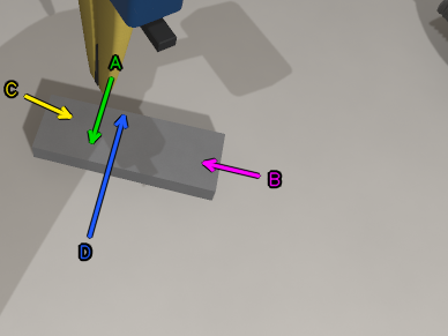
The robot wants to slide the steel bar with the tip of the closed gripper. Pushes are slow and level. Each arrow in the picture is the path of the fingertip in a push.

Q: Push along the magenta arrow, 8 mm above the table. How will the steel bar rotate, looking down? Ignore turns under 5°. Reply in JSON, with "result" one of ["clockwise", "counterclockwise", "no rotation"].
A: {"result": "no rotation"}
